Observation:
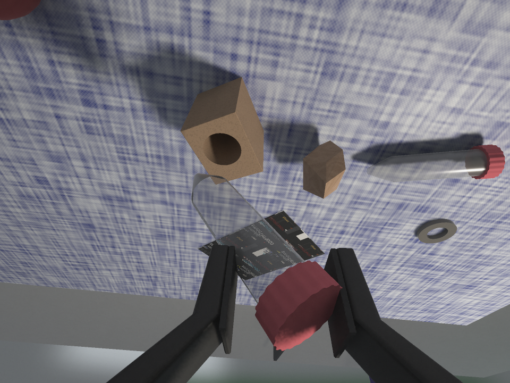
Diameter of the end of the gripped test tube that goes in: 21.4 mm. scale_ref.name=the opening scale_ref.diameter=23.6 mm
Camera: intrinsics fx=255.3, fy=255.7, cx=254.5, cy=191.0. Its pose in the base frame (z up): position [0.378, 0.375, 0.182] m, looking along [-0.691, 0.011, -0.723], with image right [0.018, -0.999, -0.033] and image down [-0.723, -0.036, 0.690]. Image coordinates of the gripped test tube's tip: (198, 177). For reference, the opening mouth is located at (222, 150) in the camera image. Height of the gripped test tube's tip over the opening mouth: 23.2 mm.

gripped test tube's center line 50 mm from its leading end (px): (240, 231)
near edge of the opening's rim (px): (226, 134)
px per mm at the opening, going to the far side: 1.3
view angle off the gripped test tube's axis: 34.5 degrees
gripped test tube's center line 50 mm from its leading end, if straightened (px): (175, 255)
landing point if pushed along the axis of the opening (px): (205, 153)

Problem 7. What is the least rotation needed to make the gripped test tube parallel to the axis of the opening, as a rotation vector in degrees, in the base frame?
[-33, -9, 0]

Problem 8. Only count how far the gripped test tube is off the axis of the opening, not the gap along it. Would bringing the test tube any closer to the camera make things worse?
No

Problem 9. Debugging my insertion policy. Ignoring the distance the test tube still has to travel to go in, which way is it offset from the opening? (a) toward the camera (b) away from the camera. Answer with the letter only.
b

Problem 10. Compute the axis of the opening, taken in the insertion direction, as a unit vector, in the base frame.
[0.00, 0.00, -1.00]

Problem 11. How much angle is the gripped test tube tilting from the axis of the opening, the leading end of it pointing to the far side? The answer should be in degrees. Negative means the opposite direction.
19.5

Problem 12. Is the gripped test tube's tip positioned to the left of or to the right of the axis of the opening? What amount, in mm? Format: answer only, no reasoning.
left, 9.3 mm

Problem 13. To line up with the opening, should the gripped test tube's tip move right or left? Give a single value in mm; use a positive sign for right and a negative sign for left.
9.3

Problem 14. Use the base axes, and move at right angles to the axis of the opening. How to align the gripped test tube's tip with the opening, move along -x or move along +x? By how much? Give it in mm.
+x, 2.9 mm

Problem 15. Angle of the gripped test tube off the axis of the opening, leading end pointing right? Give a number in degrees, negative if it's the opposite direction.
-28.3

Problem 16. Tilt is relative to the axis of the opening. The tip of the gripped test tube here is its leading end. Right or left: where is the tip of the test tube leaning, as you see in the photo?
left
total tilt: 34.0 degrees
